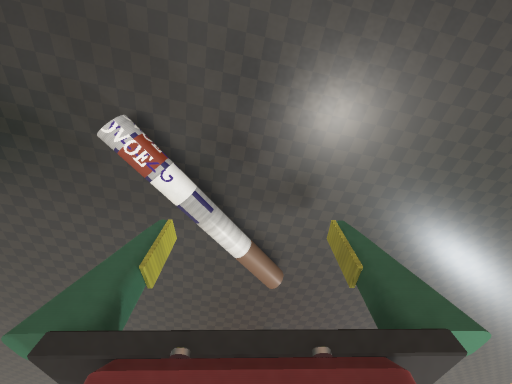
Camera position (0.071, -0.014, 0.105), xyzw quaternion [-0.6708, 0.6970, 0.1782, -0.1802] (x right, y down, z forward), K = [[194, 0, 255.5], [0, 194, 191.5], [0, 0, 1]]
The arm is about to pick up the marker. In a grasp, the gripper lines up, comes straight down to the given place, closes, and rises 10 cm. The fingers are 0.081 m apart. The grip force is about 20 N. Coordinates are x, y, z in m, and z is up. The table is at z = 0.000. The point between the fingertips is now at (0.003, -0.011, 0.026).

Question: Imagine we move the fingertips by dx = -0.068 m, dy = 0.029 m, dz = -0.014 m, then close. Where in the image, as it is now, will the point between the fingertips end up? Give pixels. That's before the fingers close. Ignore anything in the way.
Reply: (218, 287)

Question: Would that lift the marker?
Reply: No
